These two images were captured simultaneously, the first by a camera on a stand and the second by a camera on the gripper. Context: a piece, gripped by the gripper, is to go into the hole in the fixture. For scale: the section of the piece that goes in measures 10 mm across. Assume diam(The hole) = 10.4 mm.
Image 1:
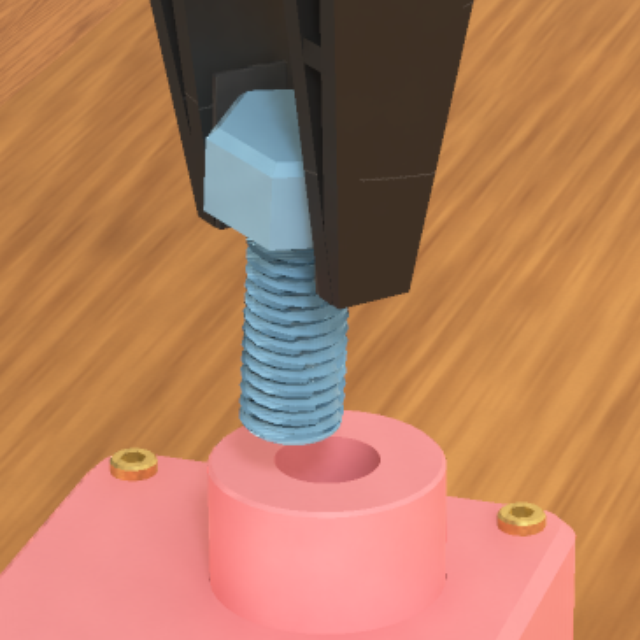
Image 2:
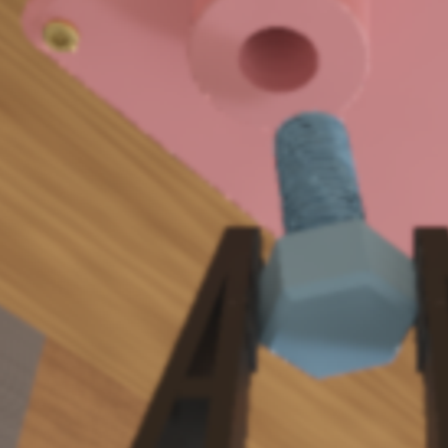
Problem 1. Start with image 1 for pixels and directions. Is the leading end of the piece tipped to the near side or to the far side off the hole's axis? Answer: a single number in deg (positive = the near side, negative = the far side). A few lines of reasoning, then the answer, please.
If it were straight, the piece would be seen about 64° from end-on
It's seen about 57° from end-on
Its rear end leans 64 - 57 = 7° to the near side, so its leading end points to the far side
Answer: -7

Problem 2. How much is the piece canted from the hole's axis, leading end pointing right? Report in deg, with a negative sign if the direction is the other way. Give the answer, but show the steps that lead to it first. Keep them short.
Leading end at (291, 419)
20 mm back along its center line: (299, 238)
If it were straight, that would be at (288, 226)
The difference has a component of 11.4 px right
At about 10.89 px/mm, that's 11.4 / 10.89 = 1.0 mm
Its rear end leans asin(1.0 / 20) = 3° that way, so its leading end points left
Answer: -3

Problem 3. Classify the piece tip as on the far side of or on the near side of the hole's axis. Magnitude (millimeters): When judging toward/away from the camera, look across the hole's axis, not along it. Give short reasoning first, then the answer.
Image 1: leading end at (291, 419), hole at (327, 459)
Image 2: leading end at (310, 138), hole at (278, 60)
Let g be the gap along the axis, d the offset away from image 1's camera, and s the offset to the right in image 1
s ≈ -3.4 mm
In image 1 it looks 3.8 mm out along the axis: 0.89 g + 0.45 d = 3.8
In image 2 it looks 4.8 mm across the axis (right is positive): -0.91 d + 0.42 s = 4.8
Solving: g = 7.7 mm, d = -6.8 mm
Answer: near side, 6.8 mm
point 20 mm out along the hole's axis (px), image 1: (325, 273)
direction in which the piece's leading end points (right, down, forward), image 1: [-0.13, 0.82, 0.55]
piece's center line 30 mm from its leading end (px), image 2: (339, 319)
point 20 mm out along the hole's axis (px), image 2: (270, 163)
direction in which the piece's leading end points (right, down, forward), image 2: [-0.13, -0.70, 0.70]
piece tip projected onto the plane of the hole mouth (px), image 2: (312, 101)
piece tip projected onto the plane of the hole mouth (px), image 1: (292, 491)
